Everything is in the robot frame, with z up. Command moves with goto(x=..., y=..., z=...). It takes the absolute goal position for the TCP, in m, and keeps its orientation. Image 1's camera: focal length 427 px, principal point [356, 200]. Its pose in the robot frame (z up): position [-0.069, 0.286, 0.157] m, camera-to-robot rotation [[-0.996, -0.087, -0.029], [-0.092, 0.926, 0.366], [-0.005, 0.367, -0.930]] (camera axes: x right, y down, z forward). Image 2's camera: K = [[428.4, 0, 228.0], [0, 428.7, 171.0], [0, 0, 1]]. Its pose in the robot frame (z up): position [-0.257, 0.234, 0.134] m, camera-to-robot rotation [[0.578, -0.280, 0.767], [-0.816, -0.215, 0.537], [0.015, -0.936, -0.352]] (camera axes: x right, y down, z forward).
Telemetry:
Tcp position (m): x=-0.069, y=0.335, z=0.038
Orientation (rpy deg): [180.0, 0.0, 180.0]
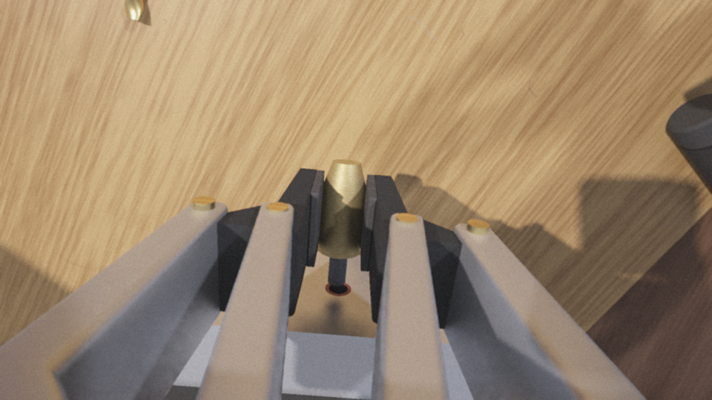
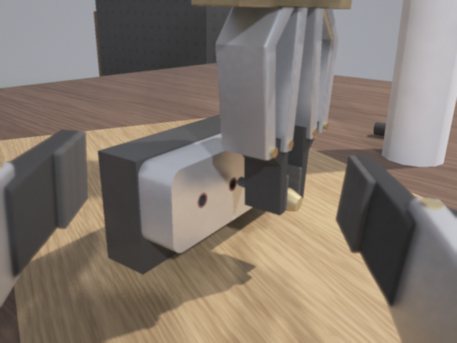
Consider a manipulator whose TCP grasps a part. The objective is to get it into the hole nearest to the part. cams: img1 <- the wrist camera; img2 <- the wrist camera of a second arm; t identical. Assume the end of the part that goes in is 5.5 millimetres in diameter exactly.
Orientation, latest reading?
[180.0, 0.0, 180.0]

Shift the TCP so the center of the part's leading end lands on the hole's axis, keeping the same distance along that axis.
goto(x=-0.070, y=0.335, z=0.035)
